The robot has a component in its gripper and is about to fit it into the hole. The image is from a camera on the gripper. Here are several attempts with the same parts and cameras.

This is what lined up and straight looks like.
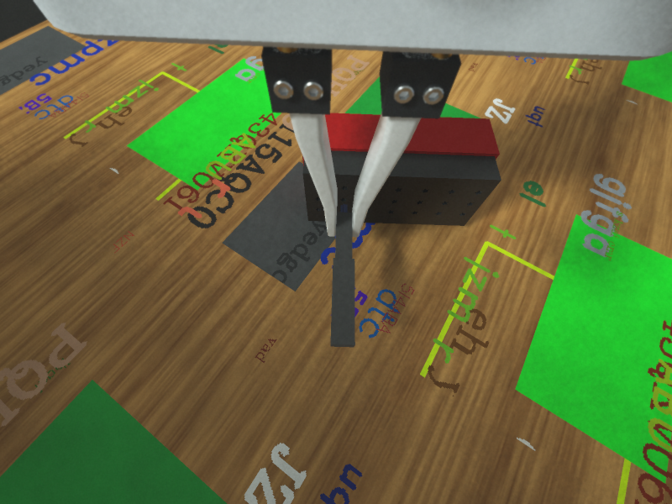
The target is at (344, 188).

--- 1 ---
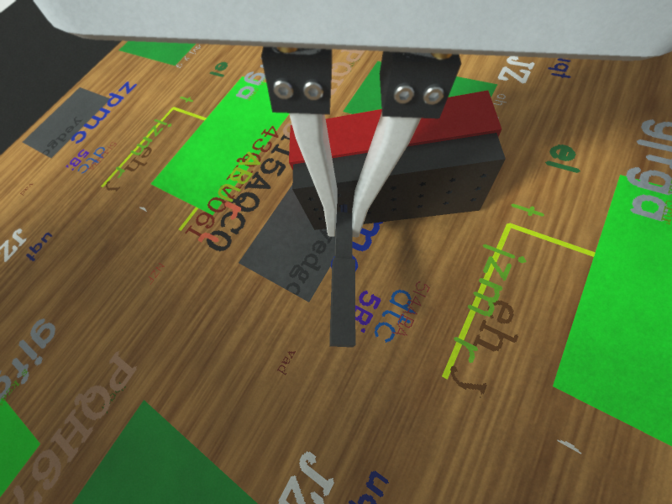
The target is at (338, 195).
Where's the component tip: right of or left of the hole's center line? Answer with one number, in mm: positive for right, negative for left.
3.1

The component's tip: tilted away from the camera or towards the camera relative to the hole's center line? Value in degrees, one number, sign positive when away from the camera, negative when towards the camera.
2

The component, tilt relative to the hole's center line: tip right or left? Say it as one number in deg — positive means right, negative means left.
3

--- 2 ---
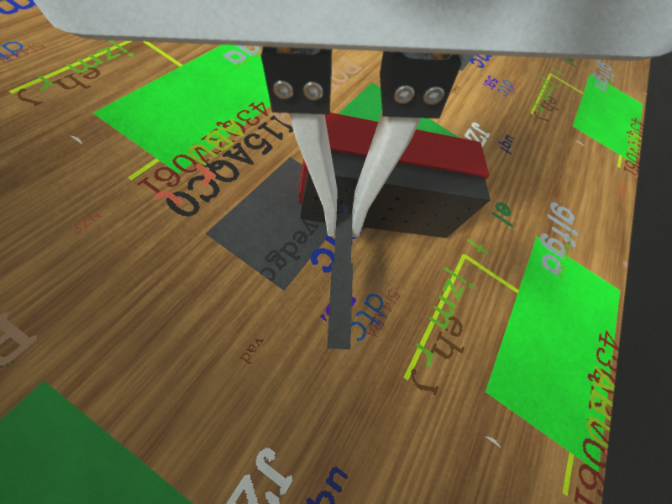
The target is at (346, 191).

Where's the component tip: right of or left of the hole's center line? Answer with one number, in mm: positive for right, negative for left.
-0.9

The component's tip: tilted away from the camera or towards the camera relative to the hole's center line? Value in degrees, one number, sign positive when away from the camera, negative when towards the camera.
-7

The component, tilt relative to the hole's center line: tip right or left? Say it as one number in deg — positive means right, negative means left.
2

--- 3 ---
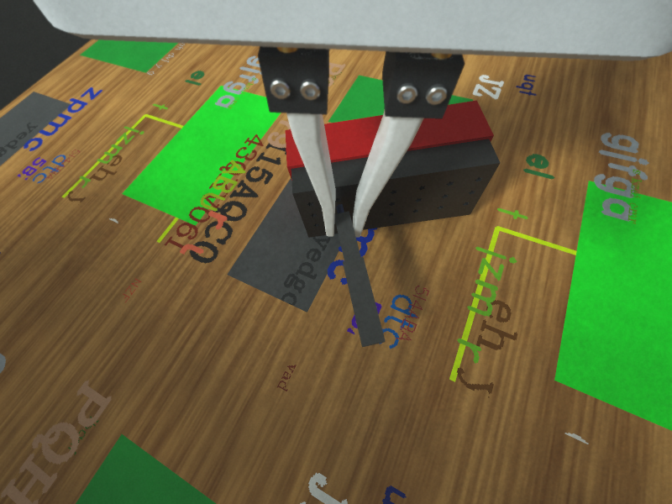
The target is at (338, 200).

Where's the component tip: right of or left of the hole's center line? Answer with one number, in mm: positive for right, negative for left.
0.4

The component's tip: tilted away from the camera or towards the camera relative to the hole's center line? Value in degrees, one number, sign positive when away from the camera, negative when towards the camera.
-4

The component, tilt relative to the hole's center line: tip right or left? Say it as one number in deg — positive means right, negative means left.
-5

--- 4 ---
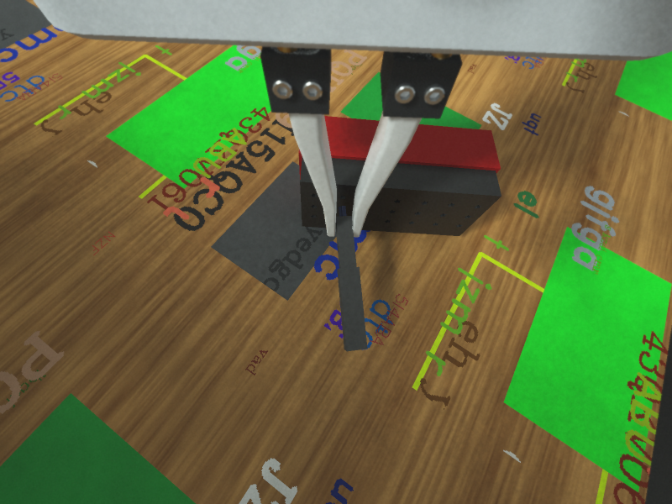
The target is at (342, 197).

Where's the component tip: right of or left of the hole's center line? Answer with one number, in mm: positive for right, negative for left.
0.0

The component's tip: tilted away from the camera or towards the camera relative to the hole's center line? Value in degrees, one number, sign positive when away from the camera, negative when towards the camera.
-15

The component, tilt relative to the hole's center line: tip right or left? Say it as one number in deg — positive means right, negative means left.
-6

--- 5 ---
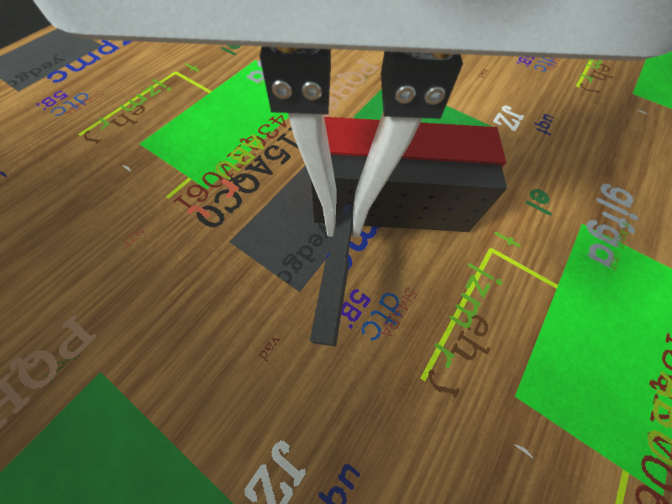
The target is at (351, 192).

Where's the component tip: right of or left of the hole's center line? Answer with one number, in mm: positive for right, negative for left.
-1.8

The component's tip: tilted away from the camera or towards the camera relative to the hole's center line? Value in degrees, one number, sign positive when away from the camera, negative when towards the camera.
0

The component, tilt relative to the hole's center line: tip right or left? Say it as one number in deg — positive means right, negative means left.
6

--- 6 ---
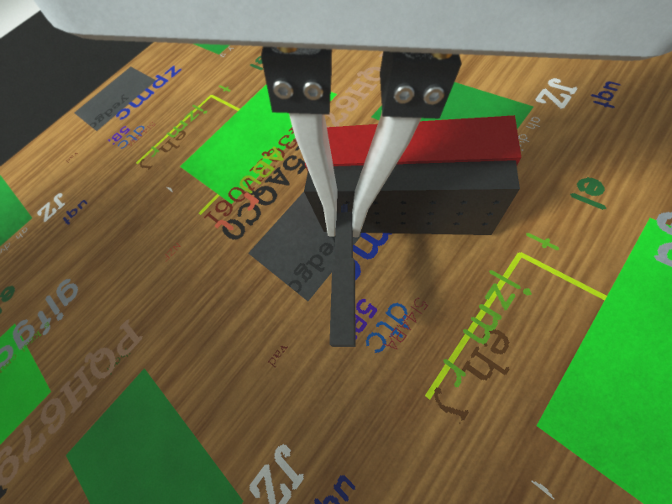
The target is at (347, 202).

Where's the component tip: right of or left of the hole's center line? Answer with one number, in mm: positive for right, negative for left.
-1.7

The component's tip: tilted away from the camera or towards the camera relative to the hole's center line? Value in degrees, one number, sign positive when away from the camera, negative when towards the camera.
3

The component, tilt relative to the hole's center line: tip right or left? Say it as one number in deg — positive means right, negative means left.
-6

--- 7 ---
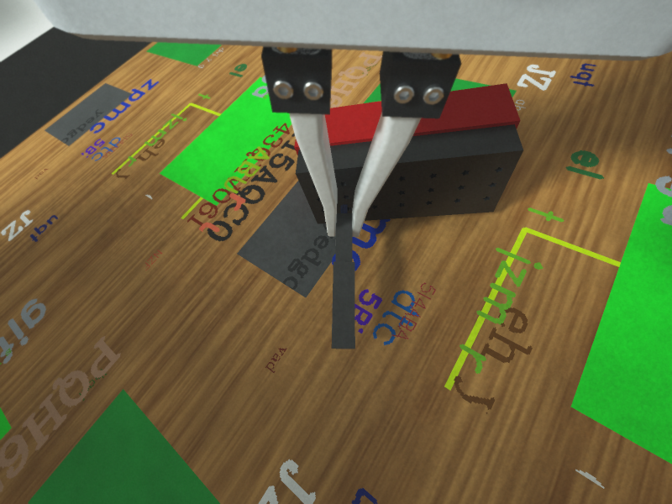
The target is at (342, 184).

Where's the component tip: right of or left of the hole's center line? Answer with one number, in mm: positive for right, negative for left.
1.1

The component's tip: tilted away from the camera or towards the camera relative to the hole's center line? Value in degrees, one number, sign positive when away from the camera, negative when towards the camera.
-7

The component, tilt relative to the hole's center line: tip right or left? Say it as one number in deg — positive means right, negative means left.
-1
